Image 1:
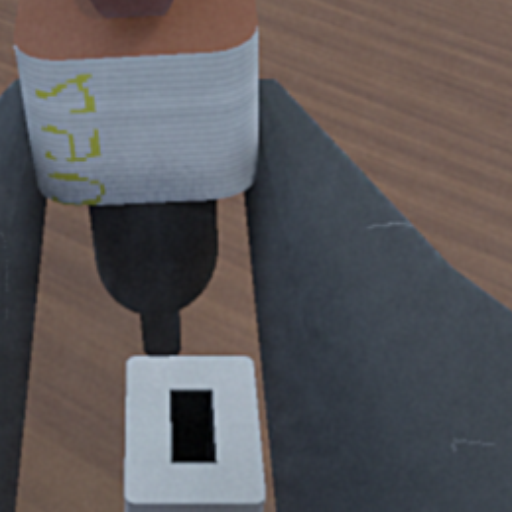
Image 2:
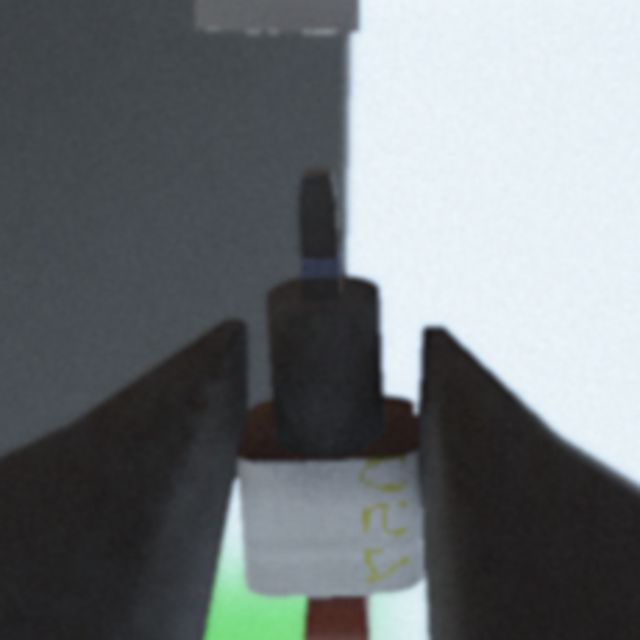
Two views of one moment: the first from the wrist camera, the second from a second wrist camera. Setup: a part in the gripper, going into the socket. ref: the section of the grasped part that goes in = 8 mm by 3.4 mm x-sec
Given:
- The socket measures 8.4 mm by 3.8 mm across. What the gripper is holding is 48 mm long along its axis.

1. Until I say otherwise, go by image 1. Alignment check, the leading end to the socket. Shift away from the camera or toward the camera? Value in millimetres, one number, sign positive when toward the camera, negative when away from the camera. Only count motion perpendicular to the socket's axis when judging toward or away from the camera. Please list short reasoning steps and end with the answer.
Image 1: leading end at (163, 332), socket at (192, 425)
Image 2: leading end at (317, 172), socket at (284, 31)
Let g be the gap along the axis, d the offset away from image 1's camera, and s the offset to the right in image 1
s ≈ -3.0 mm
In image 1 it looks 8.1 mm out along the axis: 0.61 g + 0.79 d + 0.02 s = 8.1
In image 2 it looks 12.1 mm out along the axis: 1.0 g = 12.1
Solving: g = 12.1 mm, d = 1.0 mm
=> +1.0
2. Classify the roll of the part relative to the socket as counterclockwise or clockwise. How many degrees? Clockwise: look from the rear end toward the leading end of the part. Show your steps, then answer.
Across its leading end, its midline runs from (149, 333) to (176, 331)
Matched to the socket, that would run from (149, 333) to (176, 331)
So it's rolled about 0°
=> 0°
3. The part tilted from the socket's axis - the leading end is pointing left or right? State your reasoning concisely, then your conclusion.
Leading end at (163, 332)
30 mm back along its center line: (141, 58)
If it were straight, that would be at (167, 58)
The difference has a component of 25.7 px left
At about 13.51 px/mm, that's 25.7 / 13.51 = 1.9 mm
Its rear end leans asin(1.9 / 30) = 4° that way, so its leading end points right
=> right
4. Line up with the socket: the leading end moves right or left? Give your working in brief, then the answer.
Leading end at (163, 332), socket at (192, 425)
Gap along the axis ≈ 12.1 mm
Pushed straight in, it lands at (161, 415)
Its miss has a component of 30.8 px left
Scale that way ≈ 10.24 px/mm
Offset = 30.8 / 10.24 = 3.0 mm
=> right
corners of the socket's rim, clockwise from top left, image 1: (172, 391), (210, 391), (214, 461), (173, 461)
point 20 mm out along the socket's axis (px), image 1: (198, 280)
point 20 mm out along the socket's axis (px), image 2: (282, 260)
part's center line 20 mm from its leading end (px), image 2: (328, 387)
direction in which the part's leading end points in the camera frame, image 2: [-0.04, -0.98, -0.21]
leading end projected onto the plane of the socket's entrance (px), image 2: (319, 32)
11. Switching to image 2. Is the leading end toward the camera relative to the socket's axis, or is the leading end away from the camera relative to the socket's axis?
away
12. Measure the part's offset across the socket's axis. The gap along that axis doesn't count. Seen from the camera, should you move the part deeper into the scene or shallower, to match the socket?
Shallower
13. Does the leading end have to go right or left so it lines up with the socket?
left
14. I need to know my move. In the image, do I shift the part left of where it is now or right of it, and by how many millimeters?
Left of it, 3.0 mm
